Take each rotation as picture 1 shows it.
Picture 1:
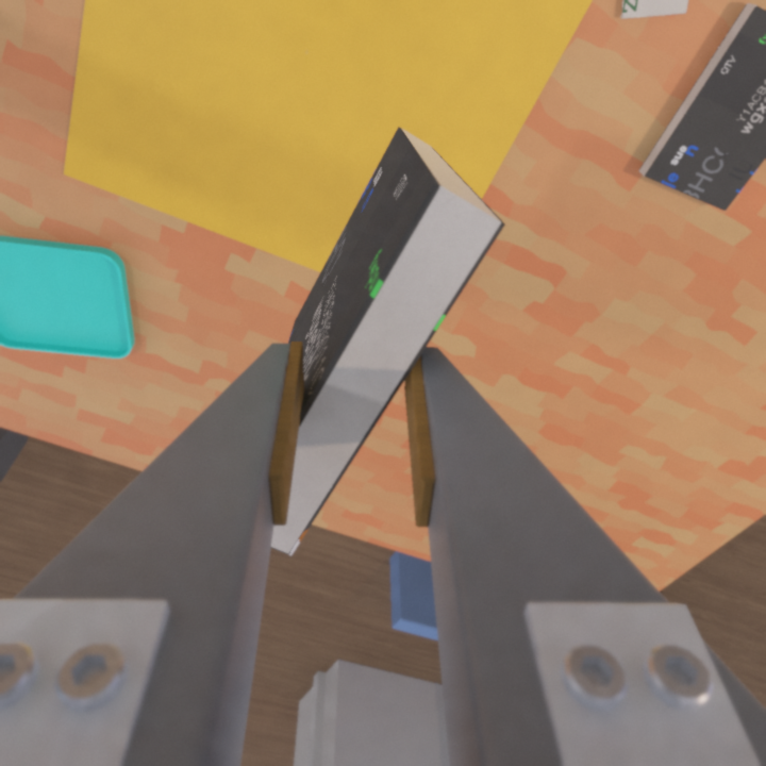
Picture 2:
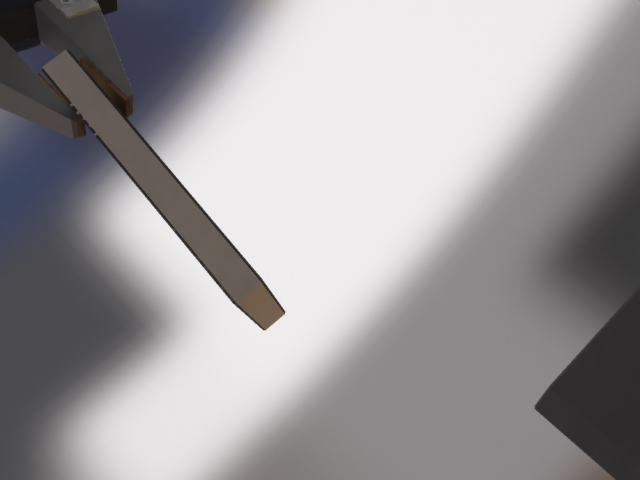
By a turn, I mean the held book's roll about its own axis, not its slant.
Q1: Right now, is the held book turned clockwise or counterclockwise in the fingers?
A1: clockwise

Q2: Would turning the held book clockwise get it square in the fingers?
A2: no
